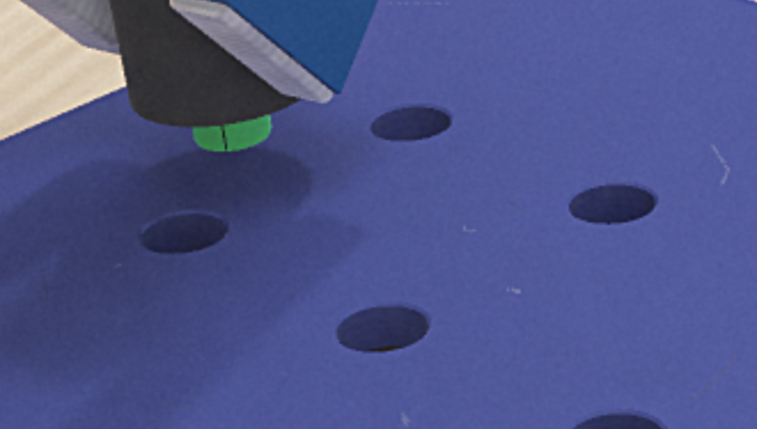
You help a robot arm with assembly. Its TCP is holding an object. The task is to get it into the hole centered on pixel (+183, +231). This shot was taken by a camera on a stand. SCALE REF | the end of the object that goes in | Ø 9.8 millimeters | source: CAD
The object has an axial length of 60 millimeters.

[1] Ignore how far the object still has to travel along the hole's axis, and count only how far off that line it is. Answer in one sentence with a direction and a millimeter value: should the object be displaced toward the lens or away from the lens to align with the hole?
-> It should be displaced 15.4 mm toward the lens.
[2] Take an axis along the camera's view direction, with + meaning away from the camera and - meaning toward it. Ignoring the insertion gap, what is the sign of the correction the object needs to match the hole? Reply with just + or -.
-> -
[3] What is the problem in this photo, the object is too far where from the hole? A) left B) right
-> B
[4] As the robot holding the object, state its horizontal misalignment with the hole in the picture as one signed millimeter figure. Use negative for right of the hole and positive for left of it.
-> -7.8 mm
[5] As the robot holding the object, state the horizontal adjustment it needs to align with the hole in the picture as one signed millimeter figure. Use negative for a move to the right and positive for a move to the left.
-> +7.8 mm
